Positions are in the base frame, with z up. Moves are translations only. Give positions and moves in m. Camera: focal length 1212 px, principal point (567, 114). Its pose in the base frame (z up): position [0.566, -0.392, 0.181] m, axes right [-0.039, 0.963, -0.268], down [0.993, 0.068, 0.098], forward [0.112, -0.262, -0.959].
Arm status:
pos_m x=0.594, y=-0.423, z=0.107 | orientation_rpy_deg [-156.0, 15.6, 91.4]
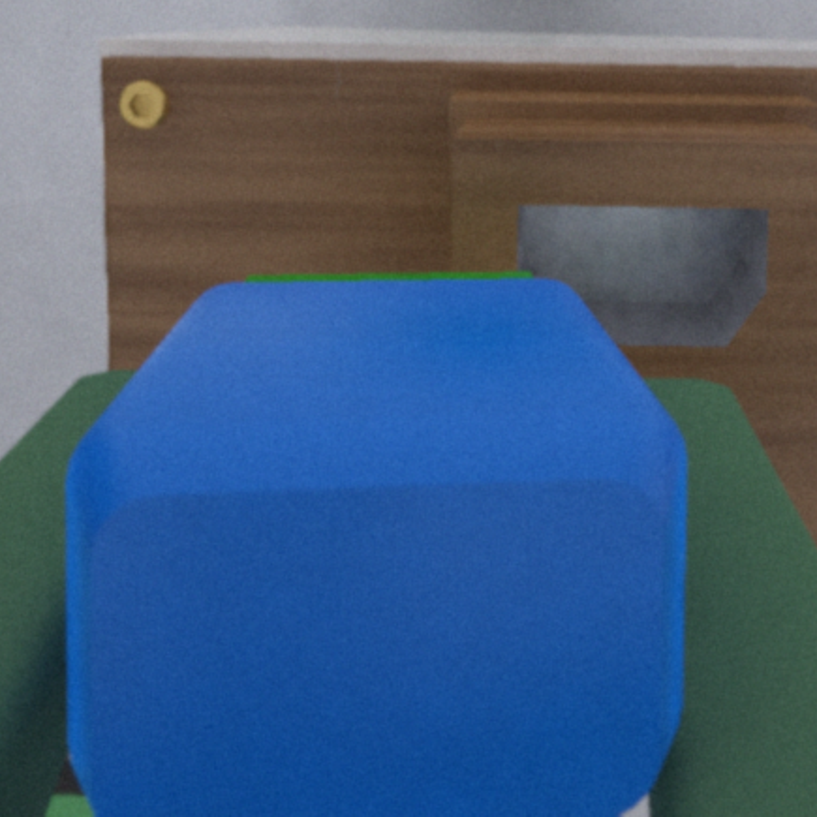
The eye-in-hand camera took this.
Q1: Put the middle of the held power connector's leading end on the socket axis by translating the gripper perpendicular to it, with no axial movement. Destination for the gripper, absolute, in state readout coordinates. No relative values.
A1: x=0.591, y=-0.402, z=0.101
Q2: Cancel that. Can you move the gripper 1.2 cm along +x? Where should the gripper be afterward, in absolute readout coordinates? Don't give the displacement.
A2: x=0.606, y=-0.423, z=0.107
